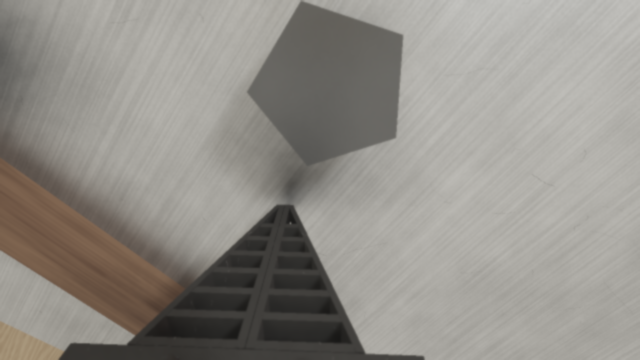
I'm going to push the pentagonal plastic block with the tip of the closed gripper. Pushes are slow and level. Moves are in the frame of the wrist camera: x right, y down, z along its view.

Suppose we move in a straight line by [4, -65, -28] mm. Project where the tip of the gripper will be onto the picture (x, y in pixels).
[287, 52]

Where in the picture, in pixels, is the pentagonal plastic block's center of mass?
[330, 83]

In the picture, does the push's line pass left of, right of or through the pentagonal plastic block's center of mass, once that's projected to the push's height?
Left of it

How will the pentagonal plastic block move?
It slides, and turns clockwise by about 30° (seen from above).

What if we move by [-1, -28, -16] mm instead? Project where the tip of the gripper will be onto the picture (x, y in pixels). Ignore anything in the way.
[279, 149]
